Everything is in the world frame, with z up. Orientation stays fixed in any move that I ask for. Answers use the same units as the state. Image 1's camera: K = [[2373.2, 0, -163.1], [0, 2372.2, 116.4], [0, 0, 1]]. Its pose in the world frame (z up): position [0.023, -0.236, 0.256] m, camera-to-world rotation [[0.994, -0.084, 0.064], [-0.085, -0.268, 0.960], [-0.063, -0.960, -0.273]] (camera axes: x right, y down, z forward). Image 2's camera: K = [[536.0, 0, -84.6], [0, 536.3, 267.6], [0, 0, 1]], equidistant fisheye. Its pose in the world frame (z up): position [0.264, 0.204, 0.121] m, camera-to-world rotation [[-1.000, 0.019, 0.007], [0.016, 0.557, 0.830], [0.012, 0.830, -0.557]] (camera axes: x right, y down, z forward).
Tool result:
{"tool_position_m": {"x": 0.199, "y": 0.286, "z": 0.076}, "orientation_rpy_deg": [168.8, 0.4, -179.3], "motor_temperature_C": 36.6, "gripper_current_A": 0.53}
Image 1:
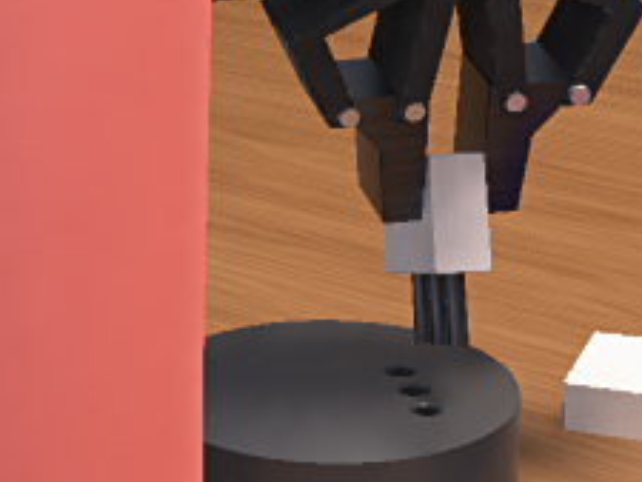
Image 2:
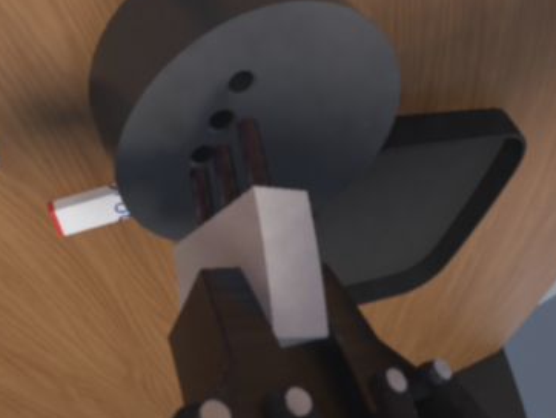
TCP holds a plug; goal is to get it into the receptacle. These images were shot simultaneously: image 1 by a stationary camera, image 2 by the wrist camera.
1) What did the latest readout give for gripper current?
0.53 A

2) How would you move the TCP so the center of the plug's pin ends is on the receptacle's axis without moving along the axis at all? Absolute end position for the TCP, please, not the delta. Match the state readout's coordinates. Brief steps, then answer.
Now at {"x": 0.199, "y": 0.286, "z": 0.076}
Move by {"x": -0.006, "y": 0.002, "z": 0.000}
x: 0.199 - 0.006 = 0.193
y: 0.286 + 0.002 = 0.288
z: 0.076 + 0.000 = 0.076
Answer: {"x": 0.193, "y": 0.288, "z": 0.076}
